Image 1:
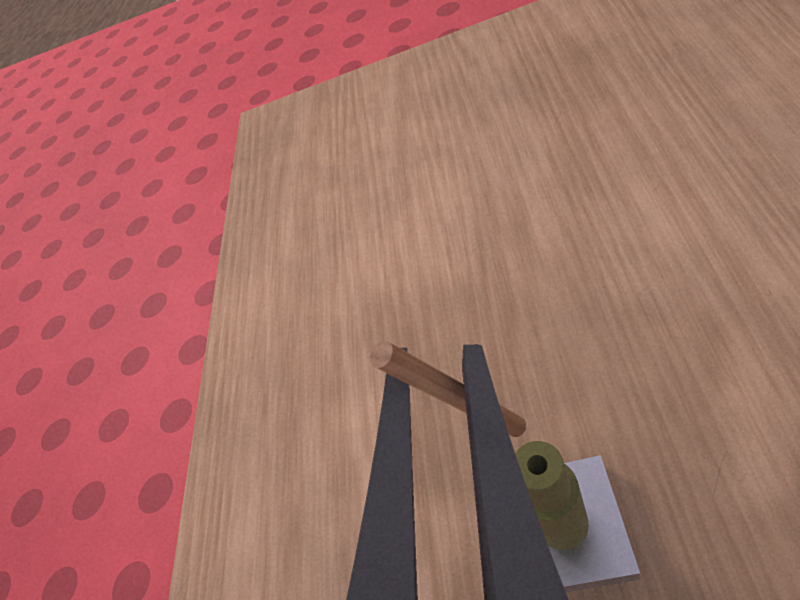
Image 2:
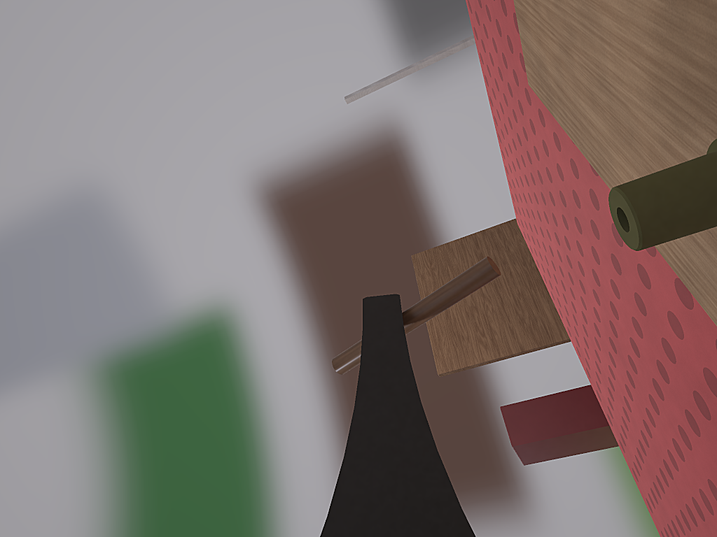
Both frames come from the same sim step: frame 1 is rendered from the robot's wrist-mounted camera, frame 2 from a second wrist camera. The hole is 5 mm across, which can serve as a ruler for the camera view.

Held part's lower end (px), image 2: [494, 265]
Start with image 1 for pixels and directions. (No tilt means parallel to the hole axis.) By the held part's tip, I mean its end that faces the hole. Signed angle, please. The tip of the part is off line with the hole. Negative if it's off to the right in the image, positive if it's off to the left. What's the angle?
-20°
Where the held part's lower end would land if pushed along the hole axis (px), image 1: [533, 465]
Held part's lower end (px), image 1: [516, 426]
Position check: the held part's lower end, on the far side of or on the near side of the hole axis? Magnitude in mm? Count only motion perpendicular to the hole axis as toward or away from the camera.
0 mm
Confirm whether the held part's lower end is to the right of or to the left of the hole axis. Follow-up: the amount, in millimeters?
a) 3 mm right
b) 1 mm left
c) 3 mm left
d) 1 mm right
b
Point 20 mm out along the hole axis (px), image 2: [514, 255]
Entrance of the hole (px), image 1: [537, 464]
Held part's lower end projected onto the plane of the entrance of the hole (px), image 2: [622, 223]
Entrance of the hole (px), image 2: [622, 219]
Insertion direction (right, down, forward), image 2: [0.91, -0.33, -0.27]
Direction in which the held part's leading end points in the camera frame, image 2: [0.71, -0.55, -0.44]
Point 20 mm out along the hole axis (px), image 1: [524, 433]
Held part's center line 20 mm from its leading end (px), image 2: [417, 315]
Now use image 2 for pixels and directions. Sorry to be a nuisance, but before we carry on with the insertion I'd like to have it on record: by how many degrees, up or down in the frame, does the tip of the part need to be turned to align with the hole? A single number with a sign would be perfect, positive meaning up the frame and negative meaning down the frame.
-15°
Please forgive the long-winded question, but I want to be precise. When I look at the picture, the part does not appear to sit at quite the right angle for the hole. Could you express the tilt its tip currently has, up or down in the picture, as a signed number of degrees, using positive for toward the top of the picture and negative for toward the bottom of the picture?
+15°
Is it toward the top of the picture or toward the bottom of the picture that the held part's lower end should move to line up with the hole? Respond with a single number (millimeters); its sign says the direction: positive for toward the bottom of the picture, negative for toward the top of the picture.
-1
